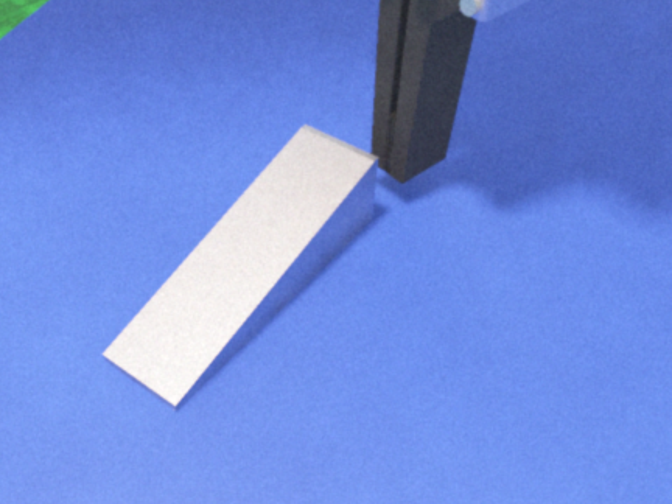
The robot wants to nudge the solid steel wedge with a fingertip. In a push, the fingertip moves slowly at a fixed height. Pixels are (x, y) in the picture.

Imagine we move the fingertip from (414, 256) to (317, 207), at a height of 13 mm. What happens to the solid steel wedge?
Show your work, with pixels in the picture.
In the picture, it goes mostly left.
The center of mass is at (272, 242). Projected to the push's height, it's at (272, 228).
The push's line passes above the center of mass.
Pushing left, above the center of mass, turns it counterclockwise.
Answer: It slides, and turns counterclockwise by about 20° (seen from above).
